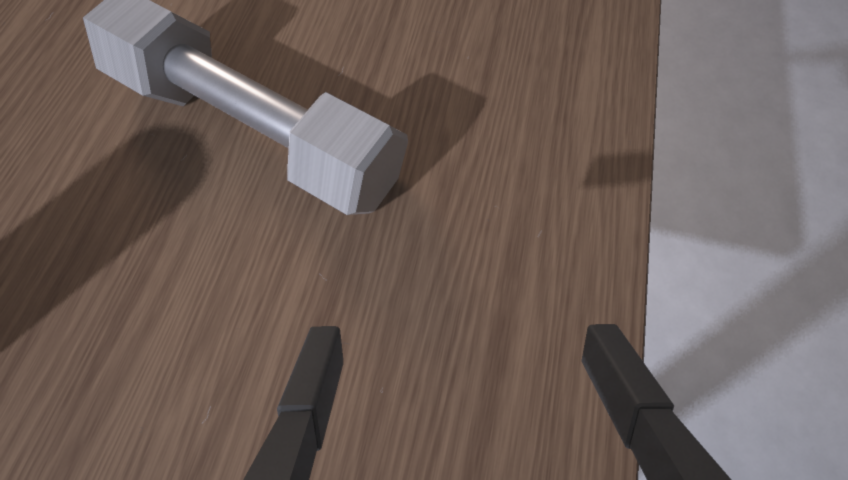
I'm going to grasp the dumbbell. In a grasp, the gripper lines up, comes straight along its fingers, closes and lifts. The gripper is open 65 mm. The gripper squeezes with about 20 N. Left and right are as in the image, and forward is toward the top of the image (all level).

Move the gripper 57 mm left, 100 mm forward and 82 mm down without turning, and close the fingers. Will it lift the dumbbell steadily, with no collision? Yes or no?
No
